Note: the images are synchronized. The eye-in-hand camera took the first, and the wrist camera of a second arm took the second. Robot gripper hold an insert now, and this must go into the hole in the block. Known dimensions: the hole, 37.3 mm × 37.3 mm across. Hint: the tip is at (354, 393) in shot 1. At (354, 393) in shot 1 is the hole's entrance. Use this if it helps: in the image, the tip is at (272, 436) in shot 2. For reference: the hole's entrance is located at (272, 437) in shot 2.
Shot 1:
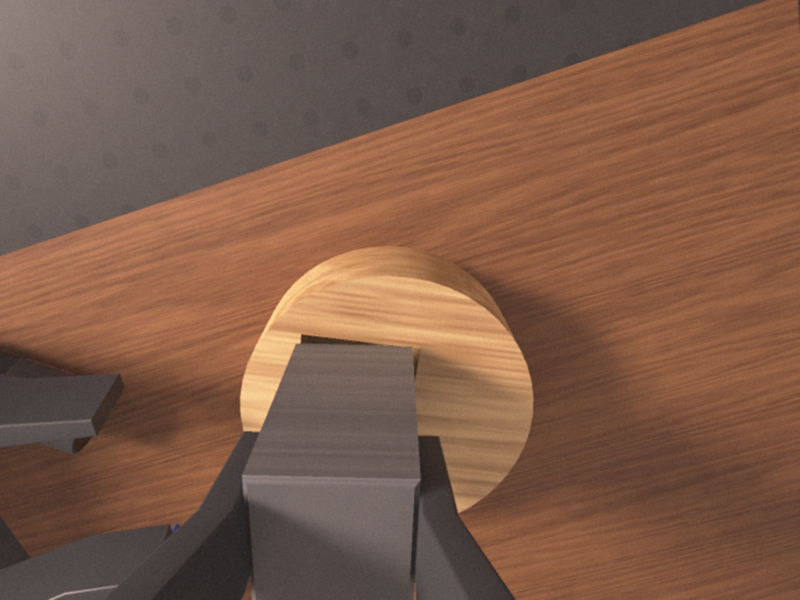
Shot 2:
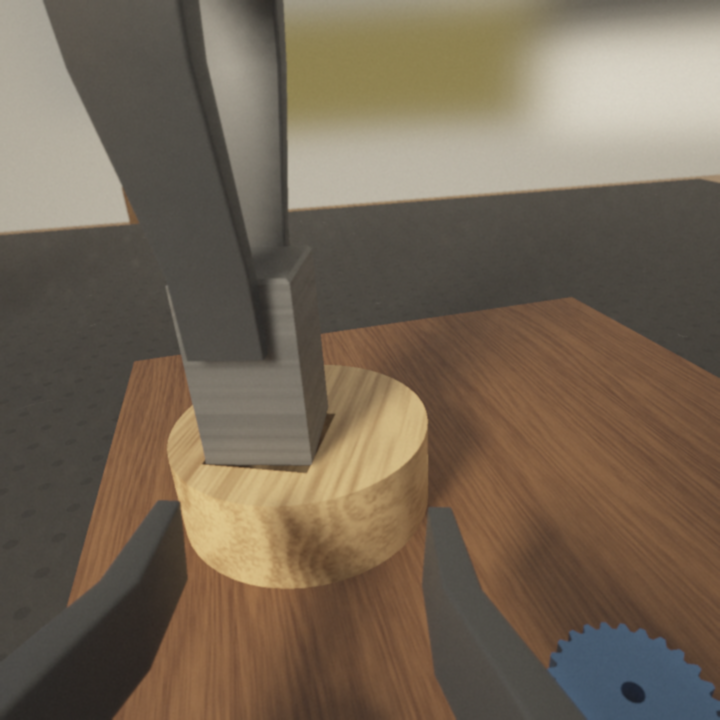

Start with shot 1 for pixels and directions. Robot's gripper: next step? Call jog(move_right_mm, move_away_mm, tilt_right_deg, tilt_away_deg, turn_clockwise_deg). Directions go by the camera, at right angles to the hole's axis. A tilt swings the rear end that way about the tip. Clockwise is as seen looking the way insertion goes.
jog(0.0, 0.1, 1, 0, 6)
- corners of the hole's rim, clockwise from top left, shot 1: (301, 333), (420, 348), (403, 448), (291, 436)
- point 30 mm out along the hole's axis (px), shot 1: (347, 450)
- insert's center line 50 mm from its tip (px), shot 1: (338, 503)
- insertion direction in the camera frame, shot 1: [-0.02, -0.35, 0.94]
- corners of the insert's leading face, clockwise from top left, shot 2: (240, 411), (325, 411), (309, 465), (211, 464)
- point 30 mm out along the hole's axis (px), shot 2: (261, 362)
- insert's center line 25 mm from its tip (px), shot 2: (262, 375)
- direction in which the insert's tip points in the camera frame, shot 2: [0.06, 0.89, 0.45]
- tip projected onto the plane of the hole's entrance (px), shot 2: (272, 437)
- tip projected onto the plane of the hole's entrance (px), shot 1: (354, 393)
